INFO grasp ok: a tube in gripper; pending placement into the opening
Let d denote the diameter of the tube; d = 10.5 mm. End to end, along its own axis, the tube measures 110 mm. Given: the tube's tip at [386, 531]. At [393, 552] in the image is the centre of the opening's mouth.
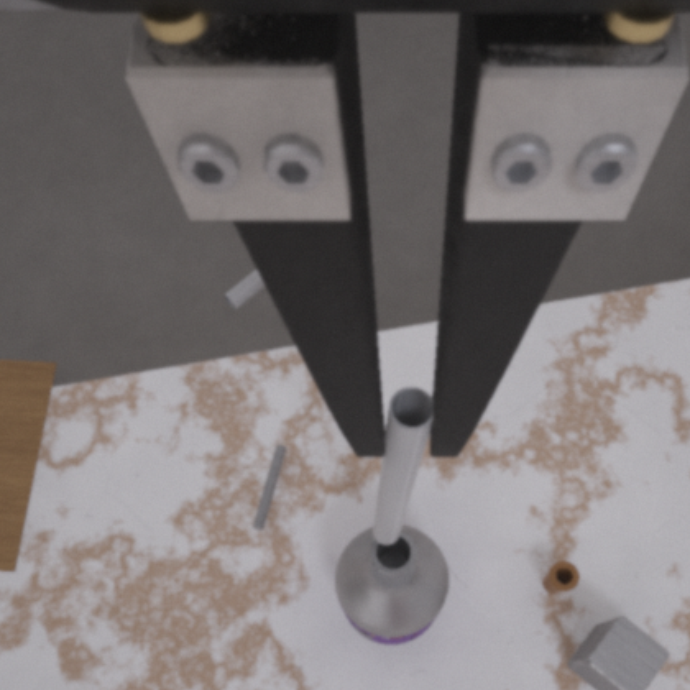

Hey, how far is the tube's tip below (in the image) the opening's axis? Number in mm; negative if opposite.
-6.8
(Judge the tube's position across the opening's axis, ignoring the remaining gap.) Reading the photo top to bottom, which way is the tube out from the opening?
Toward the top
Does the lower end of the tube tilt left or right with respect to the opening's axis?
Left
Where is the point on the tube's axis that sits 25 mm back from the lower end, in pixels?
[390, 514]
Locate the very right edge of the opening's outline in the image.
[411, 552]
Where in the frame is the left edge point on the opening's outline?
[376, 551]
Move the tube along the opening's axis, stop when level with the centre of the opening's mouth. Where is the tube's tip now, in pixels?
[386, 535]
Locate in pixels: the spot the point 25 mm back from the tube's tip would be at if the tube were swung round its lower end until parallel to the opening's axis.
[386, 513]
